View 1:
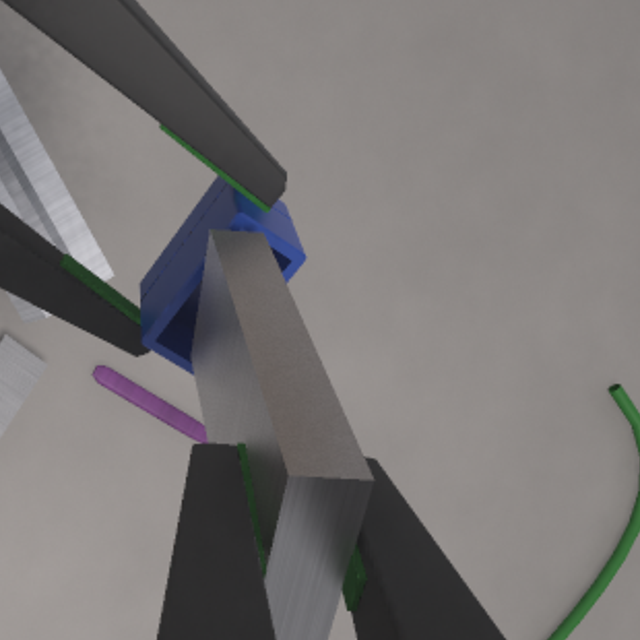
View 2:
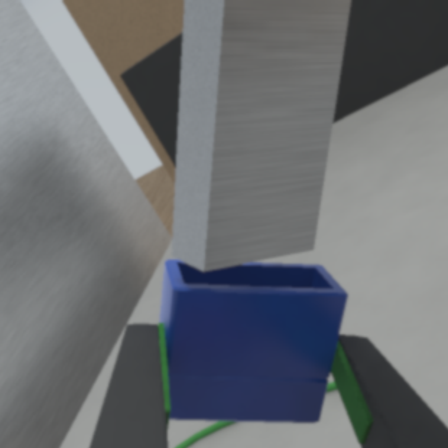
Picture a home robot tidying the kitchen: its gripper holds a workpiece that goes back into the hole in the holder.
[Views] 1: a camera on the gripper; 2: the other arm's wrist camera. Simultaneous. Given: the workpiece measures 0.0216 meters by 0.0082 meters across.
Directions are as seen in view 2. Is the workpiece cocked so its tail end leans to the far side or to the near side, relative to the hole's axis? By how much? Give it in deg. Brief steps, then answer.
If it were straight, the workpiece would be seen about 72° from end-on
It's seen about 73° from end-on
Its tail end leans 73 - 72 = 1° to the far side, so its tip points to the near side
Answer: far side, 1°
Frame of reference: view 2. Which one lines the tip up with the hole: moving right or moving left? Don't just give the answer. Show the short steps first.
Tip at (243, 253), hole at (252, 275)
Gap along the axis ≈ 4.1 mm
Pushed straight in, it lands at (240, 277)
Its miss has a component of 12.2 px left
Scale that way ≈ 6.39 px/mm
Offset = 12.2 / 6.39 = 1.9 mm
Answer: right
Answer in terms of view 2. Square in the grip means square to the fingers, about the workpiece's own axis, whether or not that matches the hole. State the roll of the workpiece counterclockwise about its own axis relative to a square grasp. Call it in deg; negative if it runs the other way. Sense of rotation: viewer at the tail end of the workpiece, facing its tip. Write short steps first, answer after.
Across its tip, its midline runs from (187, 263) to (295, 243)
Square in the fingers, that would run from (187, 263) to (295, 243)
So it's rolled about 0°
Answer: 0
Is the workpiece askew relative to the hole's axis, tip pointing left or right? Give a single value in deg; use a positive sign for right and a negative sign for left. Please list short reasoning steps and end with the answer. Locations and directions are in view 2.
Tip at (243, 253)
30 mm back along its center line: (265, 39)
If it were straight, that would be at (274, 39)
The difference has a component of 9.4 px left
At about 7.53 px/mm, that's 9.4 / 7.53 = 1.2 mm
Its tail end leans asin(1.2 / 30) = 2° that way, so its tip points right
Answer: 2
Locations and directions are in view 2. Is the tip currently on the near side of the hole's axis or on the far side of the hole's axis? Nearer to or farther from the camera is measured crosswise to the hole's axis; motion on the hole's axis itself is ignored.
near side
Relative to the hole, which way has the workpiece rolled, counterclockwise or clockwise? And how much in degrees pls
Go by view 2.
counterclockwise, 28°
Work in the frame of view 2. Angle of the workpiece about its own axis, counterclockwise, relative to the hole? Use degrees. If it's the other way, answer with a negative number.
28
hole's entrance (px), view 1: (221, 302)
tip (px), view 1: (225, 297)
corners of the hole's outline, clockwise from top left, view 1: (241, 227), (292, 260), (202, 370), (154, 341)
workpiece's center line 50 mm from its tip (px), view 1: (280, 475)
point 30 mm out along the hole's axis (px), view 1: (239, 396)
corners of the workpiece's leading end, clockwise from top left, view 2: (171, 256), (277, 237), (313, 250), (203, 271)
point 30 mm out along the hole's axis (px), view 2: (284, 72)
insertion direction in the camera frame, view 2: [-0.05, 0.88, 0.46]
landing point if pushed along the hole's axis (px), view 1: (223, 286)
